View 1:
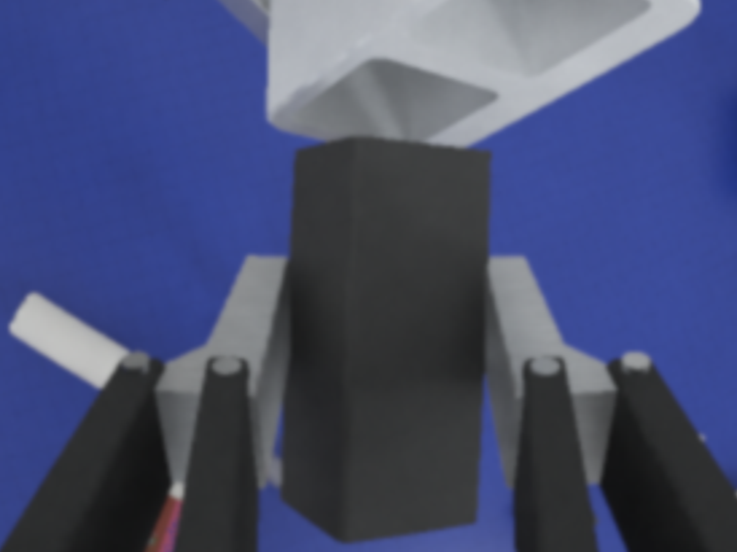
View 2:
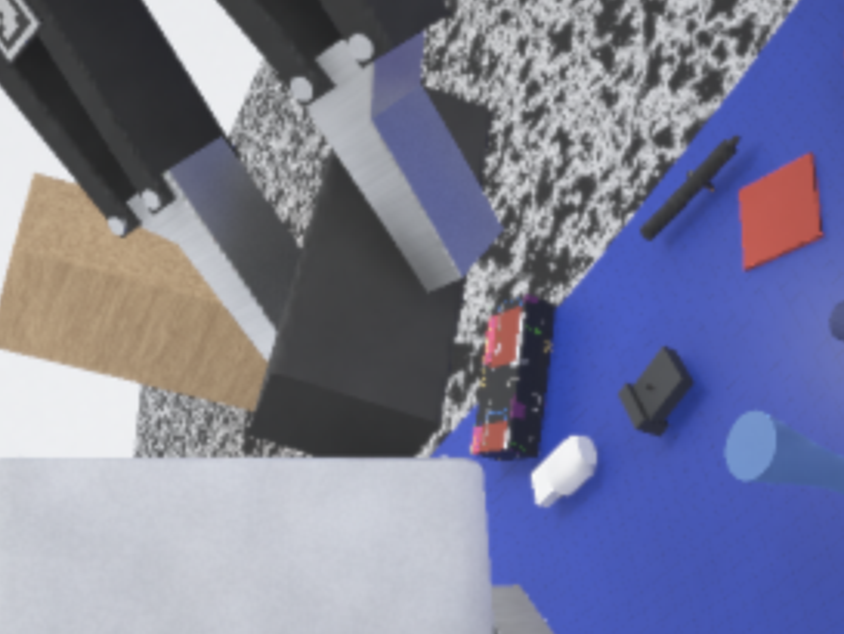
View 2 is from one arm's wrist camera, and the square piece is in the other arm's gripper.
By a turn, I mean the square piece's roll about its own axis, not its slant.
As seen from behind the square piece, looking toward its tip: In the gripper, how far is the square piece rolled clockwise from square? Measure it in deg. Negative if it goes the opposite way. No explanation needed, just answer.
+29

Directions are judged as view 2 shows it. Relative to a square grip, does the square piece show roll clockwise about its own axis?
no

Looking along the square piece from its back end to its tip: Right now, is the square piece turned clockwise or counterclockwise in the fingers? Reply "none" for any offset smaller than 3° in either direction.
clockwise

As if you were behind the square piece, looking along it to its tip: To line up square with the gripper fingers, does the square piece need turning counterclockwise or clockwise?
counterclockwise
